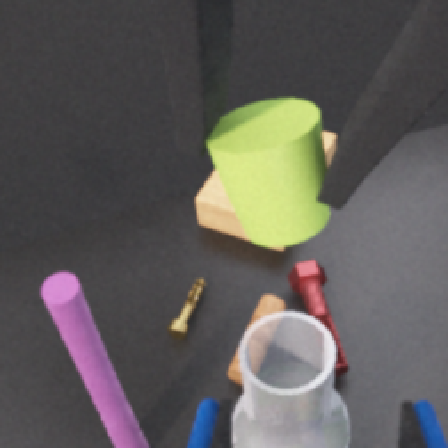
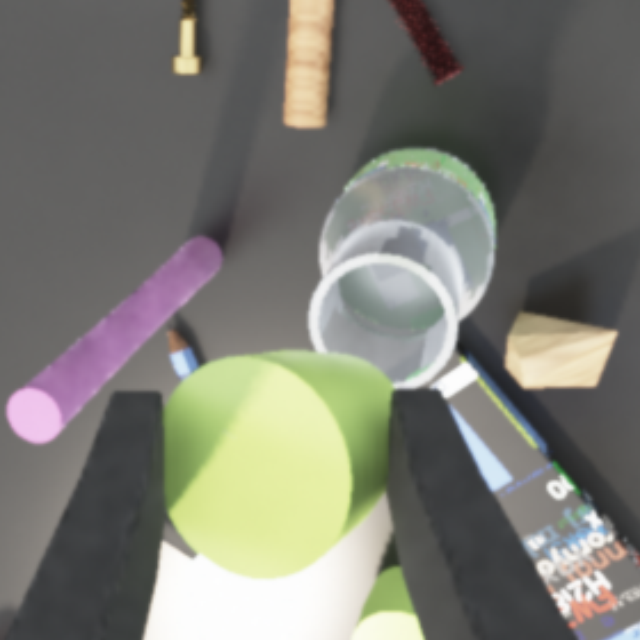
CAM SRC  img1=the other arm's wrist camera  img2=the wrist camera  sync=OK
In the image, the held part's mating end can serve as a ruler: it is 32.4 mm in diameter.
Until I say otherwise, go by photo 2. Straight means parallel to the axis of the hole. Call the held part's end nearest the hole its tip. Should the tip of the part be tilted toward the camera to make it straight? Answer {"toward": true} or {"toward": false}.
{"toward": true}
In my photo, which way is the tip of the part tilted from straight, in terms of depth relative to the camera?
Away from the camera
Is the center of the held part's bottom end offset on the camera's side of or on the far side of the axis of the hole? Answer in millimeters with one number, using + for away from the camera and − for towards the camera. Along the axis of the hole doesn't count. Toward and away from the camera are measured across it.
-5
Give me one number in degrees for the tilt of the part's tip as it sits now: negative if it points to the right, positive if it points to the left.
-18°
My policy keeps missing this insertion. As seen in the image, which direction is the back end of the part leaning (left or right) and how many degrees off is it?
Left, 18 degrees
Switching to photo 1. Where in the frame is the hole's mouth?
[287, 352]
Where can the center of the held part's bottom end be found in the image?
[287, 221]
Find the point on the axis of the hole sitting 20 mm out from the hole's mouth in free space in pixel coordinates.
[286, 323]
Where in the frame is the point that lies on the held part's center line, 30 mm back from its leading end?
[266, 139]
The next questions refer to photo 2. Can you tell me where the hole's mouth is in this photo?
[381, 324]
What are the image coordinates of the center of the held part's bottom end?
[339, 426]
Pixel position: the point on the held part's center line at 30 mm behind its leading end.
[263, 461]
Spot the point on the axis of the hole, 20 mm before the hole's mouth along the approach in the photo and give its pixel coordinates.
[372, 352]
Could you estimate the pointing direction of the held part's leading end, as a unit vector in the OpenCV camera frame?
[0.50, -0.03, 0.86]
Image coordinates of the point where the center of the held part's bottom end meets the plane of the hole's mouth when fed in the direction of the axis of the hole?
[382, 304]
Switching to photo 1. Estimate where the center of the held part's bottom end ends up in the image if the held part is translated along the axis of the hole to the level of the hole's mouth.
[291, 340]
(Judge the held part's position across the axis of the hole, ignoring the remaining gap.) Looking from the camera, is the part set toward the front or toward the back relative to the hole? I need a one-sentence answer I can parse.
It is set toward the back.
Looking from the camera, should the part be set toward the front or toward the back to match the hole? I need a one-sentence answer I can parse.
It should be set toward the front.
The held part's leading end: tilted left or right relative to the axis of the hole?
right
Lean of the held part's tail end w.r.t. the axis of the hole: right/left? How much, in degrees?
left, 11°
